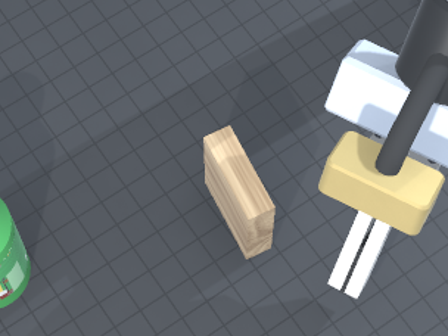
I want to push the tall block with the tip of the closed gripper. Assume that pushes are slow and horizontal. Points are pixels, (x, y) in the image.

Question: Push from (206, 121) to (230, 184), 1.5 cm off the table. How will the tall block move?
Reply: It slides along with almost no turn.
